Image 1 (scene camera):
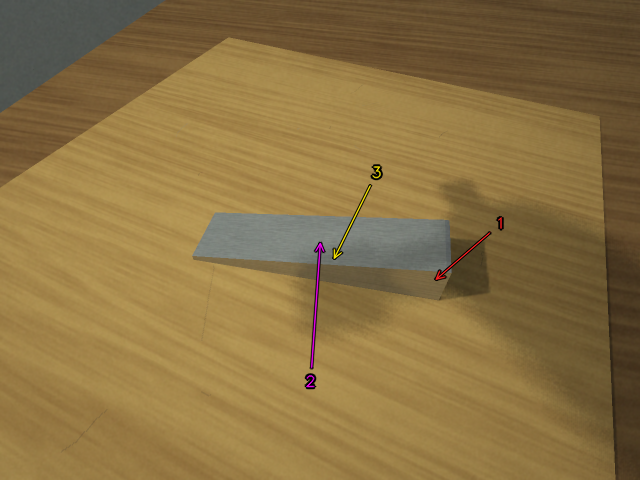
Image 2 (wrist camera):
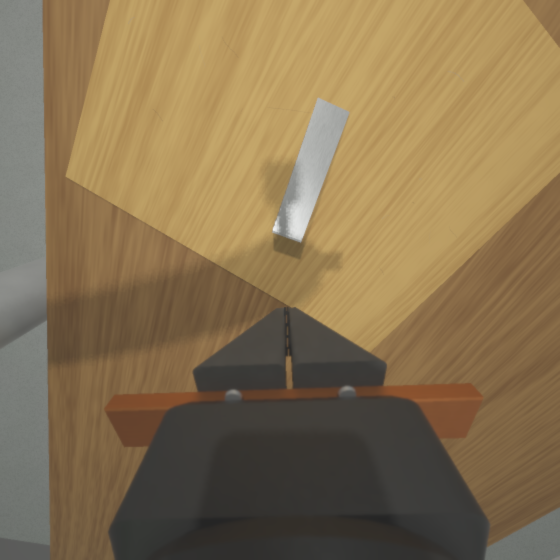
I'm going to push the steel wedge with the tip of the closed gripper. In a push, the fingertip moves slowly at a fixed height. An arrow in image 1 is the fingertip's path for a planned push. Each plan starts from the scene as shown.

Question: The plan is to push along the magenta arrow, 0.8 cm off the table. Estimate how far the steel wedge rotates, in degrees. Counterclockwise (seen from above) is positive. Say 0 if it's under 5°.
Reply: -28

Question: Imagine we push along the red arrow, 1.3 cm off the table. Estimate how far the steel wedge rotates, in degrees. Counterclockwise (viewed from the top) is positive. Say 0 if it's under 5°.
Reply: -13
